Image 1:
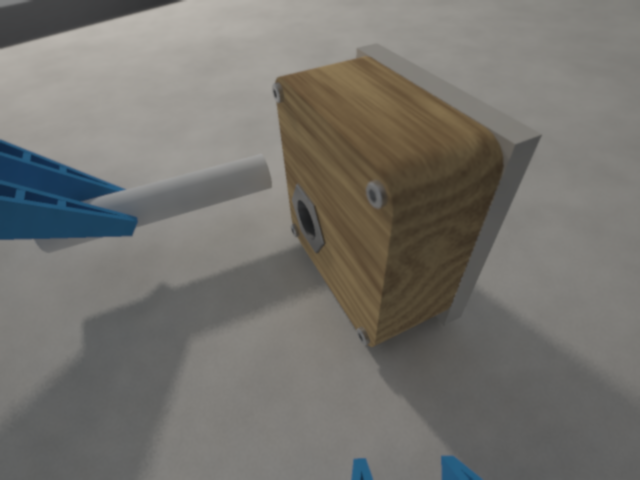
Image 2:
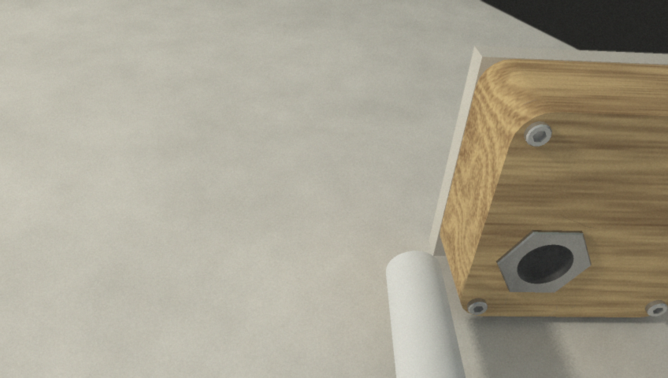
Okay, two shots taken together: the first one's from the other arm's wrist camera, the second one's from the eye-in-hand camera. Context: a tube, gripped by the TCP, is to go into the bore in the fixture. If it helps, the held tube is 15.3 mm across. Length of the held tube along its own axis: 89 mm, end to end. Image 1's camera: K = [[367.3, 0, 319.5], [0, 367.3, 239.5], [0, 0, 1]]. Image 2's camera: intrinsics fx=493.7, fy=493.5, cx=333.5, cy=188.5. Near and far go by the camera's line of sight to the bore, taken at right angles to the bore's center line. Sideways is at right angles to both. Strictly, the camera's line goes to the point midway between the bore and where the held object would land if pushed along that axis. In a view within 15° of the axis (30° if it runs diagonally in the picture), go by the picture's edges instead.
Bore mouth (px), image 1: (306, 220)
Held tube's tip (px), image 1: (266, 171)
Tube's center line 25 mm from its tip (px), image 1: (209, 187)
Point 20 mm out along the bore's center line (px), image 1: (255, 238)
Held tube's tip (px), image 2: (413, 270)
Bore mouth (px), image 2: (545, 264)
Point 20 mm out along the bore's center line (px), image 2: (574, 322)
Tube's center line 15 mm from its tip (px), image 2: (420, 313)
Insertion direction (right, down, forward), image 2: [-0.04, -0.60, 0.80]
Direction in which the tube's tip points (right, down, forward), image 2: [0.01, -0.60, 0.80]
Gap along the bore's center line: 1.7 mm
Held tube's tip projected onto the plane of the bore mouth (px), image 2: (412, 266)
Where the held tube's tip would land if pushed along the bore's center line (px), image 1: (269, 170)

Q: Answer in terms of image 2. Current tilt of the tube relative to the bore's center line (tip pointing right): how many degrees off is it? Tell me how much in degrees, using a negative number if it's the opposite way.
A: 2

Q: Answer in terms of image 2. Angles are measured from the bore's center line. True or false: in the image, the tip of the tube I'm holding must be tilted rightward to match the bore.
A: False

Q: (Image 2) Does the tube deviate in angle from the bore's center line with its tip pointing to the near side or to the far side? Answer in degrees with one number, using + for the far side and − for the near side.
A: 1

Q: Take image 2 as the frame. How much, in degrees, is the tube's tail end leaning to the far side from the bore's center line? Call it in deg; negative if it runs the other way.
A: -1

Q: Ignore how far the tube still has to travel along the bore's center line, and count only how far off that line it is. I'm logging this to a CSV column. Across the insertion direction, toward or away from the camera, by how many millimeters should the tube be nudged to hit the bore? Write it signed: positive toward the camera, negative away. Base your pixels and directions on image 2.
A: -16.1

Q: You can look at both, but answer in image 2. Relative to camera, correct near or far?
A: Far
